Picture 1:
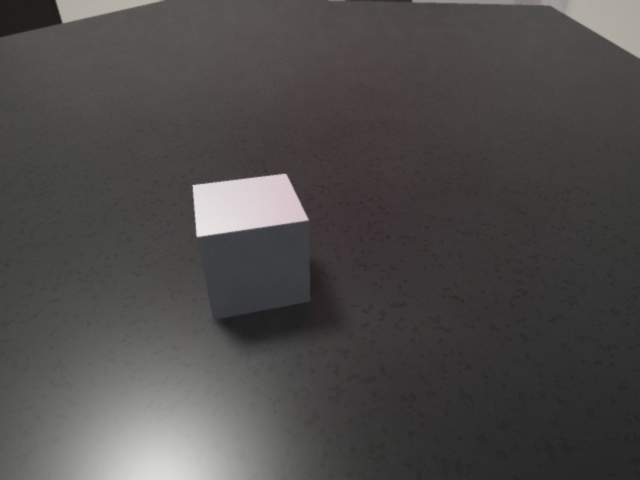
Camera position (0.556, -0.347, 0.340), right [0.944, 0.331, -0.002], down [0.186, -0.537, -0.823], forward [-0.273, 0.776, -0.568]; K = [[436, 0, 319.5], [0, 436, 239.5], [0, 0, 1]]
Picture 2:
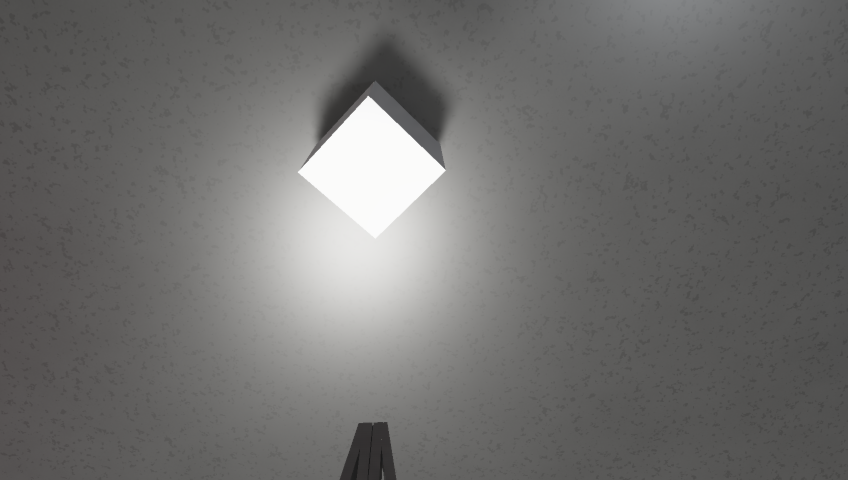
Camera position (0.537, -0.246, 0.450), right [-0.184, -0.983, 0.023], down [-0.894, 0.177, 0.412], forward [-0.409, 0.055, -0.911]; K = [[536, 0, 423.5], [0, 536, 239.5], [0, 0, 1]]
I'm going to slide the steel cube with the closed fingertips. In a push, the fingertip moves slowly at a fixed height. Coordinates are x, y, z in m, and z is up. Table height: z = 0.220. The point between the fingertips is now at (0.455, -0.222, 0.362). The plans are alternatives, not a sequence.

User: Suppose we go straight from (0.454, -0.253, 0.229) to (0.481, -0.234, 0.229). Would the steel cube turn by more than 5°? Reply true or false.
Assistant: true

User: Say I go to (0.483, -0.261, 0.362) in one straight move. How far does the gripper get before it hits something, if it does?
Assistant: All the way

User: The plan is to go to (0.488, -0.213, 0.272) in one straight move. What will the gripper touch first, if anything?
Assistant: Nothing

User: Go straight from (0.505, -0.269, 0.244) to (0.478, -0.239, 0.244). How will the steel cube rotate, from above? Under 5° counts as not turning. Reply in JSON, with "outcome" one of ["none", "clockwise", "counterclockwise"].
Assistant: {"outcome": "clockwise"}

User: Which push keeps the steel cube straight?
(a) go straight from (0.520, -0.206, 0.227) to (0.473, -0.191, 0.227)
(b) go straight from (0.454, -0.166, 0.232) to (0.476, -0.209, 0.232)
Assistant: (b)

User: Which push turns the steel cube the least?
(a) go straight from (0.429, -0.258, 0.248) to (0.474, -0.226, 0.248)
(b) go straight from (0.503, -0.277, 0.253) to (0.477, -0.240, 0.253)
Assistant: (a)

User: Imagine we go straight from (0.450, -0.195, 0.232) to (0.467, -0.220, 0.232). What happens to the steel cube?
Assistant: It slides, and turns counterclockwise by about 25° (seen from above).

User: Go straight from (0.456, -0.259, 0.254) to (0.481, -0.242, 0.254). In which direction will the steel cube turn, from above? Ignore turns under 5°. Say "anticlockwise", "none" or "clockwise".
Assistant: anticlockwise

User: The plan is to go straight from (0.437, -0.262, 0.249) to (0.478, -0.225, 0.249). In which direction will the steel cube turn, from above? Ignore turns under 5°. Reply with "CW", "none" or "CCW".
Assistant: none
